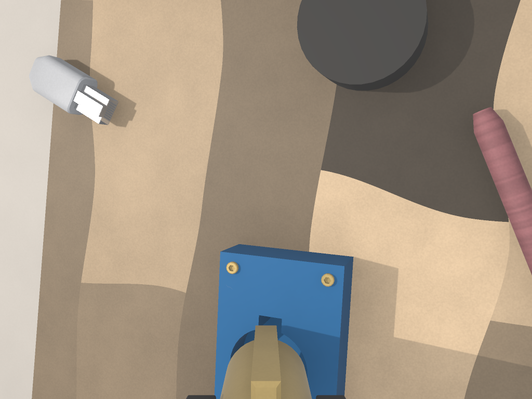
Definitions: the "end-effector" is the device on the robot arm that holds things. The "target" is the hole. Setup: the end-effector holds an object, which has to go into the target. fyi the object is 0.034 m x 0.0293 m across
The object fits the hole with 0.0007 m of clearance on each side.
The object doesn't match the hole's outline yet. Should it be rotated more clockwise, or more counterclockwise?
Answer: It should be rotated more clockwise.
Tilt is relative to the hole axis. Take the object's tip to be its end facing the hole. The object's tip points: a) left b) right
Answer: a
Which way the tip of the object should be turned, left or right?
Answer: It should be turned to the right.
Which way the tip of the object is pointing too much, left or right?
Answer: It points too much to the left.
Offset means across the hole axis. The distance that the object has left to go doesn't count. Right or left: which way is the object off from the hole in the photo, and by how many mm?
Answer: Right, 0.9 mm
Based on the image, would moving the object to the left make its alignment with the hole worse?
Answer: No
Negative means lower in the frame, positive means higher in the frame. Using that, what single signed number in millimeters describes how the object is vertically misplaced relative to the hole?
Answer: -1.2 mm
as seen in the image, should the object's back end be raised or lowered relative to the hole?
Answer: it should be lowered.
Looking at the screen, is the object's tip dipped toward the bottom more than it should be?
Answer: Yes
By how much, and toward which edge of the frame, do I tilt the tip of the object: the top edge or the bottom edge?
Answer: 4.1° toward the top edge
